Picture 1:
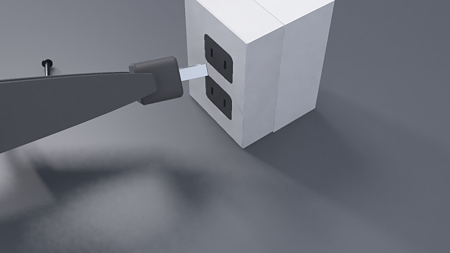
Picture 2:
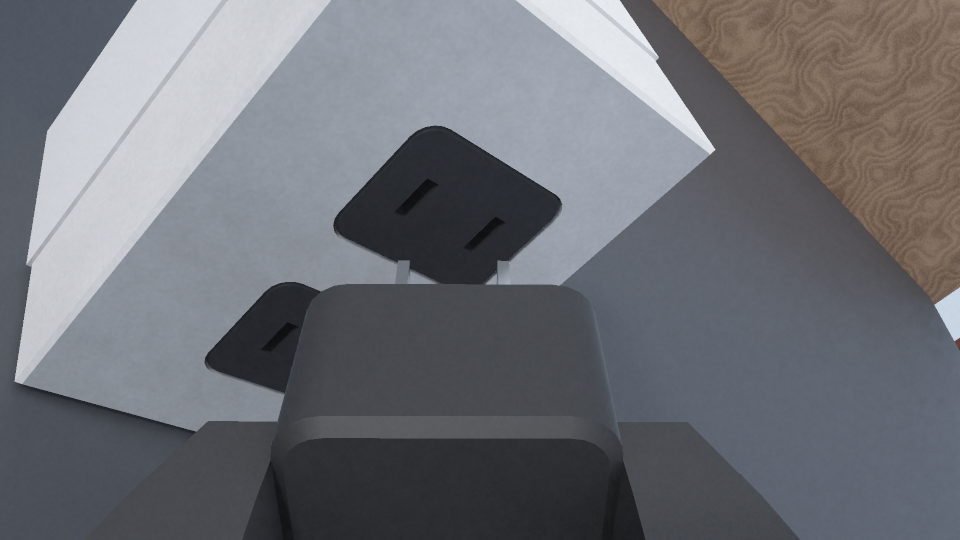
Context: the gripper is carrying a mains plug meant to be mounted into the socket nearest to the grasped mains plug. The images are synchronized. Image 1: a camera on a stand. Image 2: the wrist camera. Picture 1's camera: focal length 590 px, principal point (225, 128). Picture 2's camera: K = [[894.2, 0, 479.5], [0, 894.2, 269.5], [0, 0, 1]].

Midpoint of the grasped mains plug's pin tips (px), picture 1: (204, 69)
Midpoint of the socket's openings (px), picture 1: (218, 59)
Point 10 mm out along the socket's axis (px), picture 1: (203, 66)
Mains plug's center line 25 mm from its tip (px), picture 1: (161, 78)
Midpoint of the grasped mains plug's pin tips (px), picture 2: (453, 279)
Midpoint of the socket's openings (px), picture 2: (451, 217)
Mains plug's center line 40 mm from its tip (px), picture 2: (447, 517)
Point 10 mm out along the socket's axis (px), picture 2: (467, 268)
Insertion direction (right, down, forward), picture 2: [-0.23, -0.70, 0.68]
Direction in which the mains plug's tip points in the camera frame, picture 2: [-0.01, -0.54, 0.84]
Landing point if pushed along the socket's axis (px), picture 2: (438, 230)
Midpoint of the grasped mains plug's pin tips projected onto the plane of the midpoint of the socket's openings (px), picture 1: (218, 62)

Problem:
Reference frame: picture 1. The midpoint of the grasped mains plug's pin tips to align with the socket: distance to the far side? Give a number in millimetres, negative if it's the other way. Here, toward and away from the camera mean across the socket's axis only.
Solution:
-2.0

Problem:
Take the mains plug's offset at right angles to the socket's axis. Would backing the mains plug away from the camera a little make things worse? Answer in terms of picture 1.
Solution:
Yes

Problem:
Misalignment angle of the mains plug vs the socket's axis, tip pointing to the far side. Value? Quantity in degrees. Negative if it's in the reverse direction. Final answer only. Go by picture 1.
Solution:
-11.6

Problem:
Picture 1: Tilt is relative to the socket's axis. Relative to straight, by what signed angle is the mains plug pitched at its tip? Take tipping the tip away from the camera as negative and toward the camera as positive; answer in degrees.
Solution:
+11.6°

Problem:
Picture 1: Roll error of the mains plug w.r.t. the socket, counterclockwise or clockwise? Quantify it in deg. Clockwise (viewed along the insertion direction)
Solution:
Counterclockwise, 41.1°
